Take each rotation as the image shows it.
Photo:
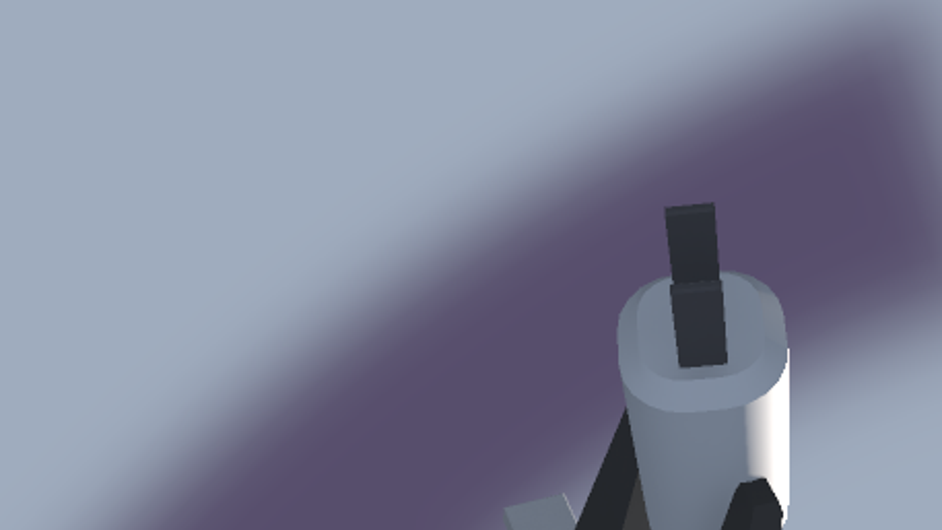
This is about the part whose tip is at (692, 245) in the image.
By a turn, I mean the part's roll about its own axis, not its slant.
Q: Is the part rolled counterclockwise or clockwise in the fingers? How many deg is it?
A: 20 degrees clockwise
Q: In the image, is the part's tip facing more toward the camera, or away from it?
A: toward
